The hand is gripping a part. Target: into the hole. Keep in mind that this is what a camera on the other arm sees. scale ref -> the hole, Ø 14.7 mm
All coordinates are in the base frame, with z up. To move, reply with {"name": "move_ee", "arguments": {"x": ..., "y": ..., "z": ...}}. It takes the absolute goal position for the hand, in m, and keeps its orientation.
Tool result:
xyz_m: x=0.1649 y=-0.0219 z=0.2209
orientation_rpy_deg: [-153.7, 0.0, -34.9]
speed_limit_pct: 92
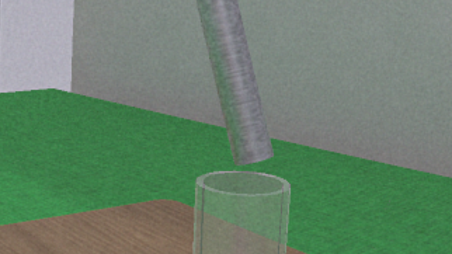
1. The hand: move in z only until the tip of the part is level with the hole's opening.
{"name": "move_ee", "arguments": {"x": 0.1649, "y": -0.0219, "z": 0.2188}}
